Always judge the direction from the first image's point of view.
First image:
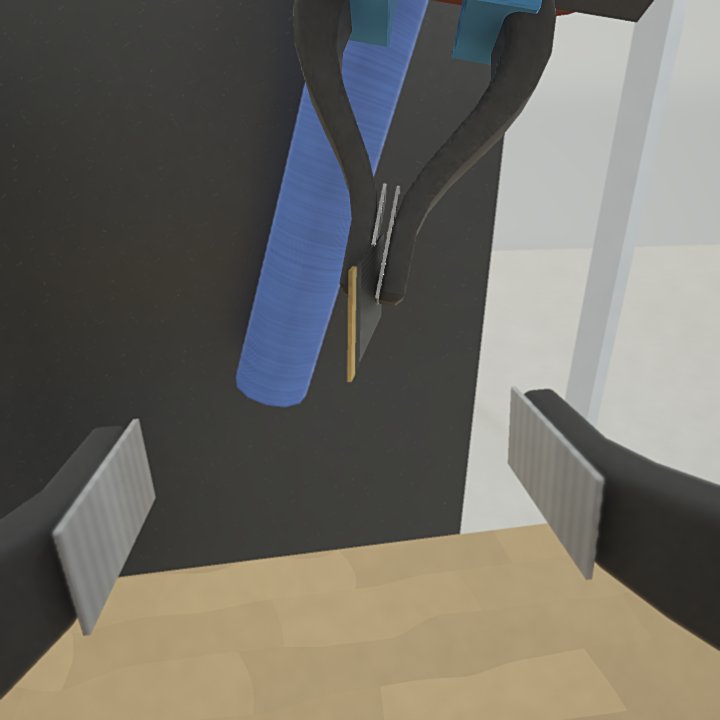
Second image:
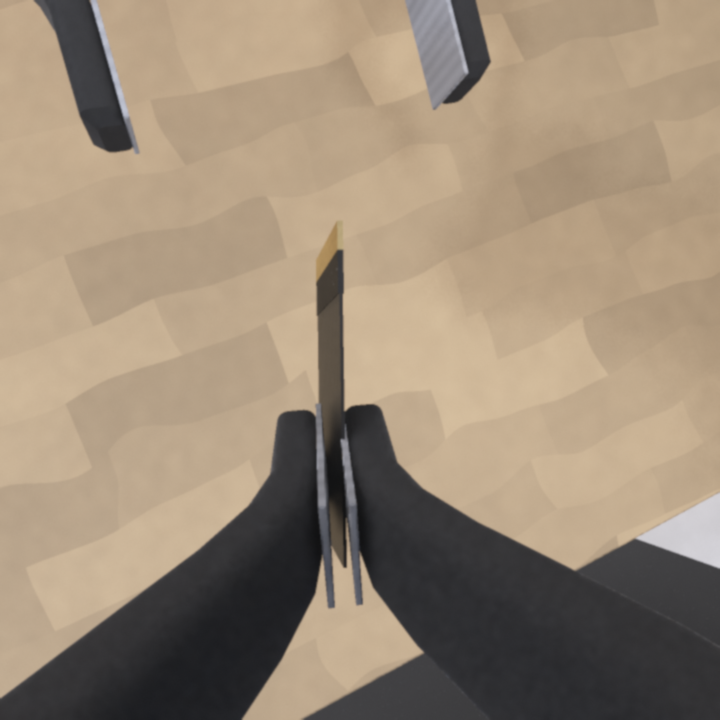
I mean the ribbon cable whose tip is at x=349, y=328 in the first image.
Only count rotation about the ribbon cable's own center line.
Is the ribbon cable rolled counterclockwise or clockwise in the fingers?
Counterclockwise
